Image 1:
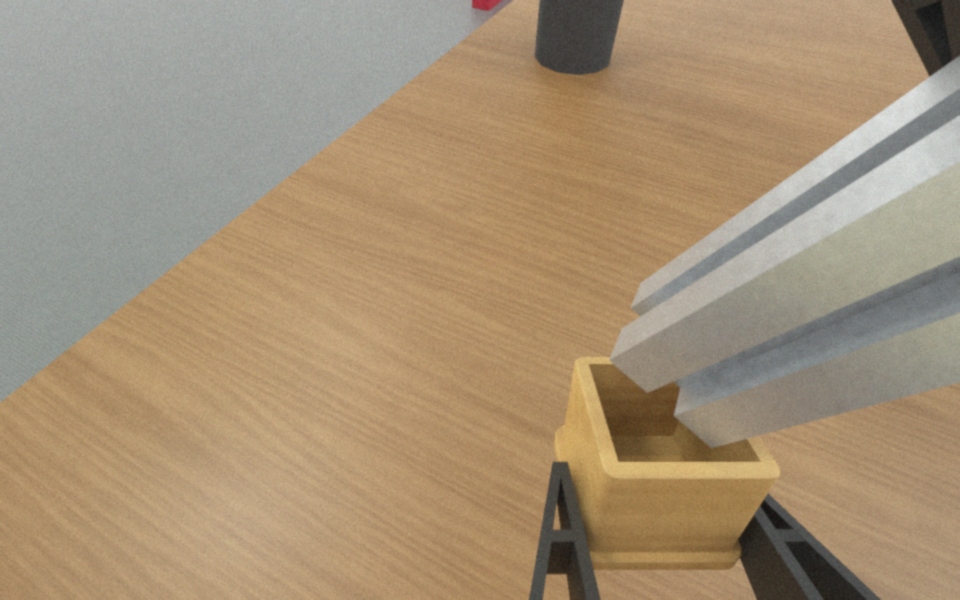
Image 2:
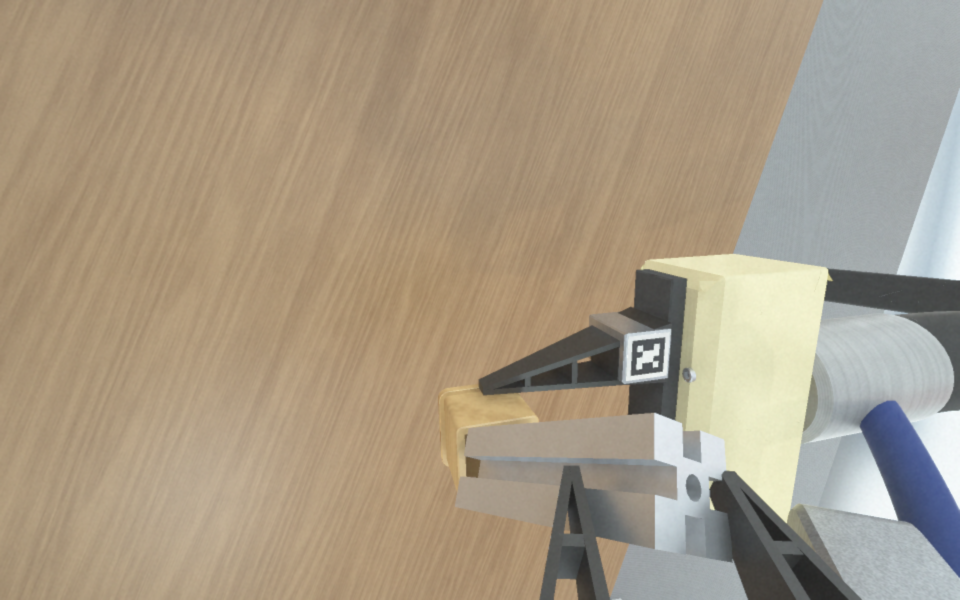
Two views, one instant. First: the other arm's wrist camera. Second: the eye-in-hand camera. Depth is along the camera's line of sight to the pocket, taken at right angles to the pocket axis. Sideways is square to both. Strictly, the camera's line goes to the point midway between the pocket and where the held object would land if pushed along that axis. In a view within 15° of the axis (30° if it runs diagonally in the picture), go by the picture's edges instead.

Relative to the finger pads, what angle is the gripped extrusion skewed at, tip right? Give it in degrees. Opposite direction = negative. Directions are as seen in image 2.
-33
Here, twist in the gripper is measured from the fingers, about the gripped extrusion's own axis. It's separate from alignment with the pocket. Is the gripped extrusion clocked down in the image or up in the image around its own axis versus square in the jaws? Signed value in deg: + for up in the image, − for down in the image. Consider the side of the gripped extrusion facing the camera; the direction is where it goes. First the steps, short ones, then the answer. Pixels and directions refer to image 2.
Across its tip, its midline runs from (486, 512) to (497, 436)
Square in the fingers, that would run from (491, 512) to (493, 435)
So it's rolled about 9° up in the image
Answer: 9
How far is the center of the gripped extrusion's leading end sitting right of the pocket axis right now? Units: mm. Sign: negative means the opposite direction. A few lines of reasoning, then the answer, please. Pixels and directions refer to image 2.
Tip at (492, 472), pocket at (499, 460)
Gap along the axis ≈ 6.9 mm
Pushed straight in, it lands at (485, 458)
Its miss has a component of 11.8 px left
Scale that way ≈ 3.44 px/mm
Offset = 11.8 / 3.44 = 3.4 mm
Answer: -3.4
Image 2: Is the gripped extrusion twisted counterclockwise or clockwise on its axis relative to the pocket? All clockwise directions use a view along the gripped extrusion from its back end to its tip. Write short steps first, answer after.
Across its tip, its midline runs from (486, 512) to (497, 436)
Matched to the pocket, that would run from (500, 510) to (484, 436)
So it's rolled about 27° clockwise
Answer: clockwise
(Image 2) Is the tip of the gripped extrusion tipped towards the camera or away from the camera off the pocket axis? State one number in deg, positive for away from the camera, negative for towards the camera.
19
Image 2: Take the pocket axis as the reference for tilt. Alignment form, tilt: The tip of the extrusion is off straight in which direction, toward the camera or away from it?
The tip is off straight by 19° away from the camera.
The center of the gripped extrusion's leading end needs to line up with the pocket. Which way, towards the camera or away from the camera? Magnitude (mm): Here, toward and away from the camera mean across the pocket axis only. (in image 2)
2.7 mm away
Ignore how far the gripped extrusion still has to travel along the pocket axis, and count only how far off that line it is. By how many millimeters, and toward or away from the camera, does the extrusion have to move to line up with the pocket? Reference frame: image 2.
2.7 mm away from the camera.
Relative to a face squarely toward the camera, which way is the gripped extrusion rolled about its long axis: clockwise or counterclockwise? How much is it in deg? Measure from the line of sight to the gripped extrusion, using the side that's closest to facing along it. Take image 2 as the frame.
7 degrees clockwise
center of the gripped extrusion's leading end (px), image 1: (673, 357)
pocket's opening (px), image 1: (664, 407)
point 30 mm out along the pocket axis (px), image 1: (723, 239)
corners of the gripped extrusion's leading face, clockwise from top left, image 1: (640, 282), (725, 356), (711, 448), (608, 360)
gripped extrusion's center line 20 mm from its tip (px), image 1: (796, 297)
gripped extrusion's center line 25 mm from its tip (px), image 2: (553, 477)
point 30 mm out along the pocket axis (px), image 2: (537, 534)
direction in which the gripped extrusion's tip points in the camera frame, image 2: [-0.54, 0.28, 0.80]
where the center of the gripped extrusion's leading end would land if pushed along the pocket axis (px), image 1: (662, 388)
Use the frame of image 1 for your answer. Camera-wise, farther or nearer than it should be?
Farther
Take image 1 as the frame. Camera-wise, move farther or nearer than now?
Nearer
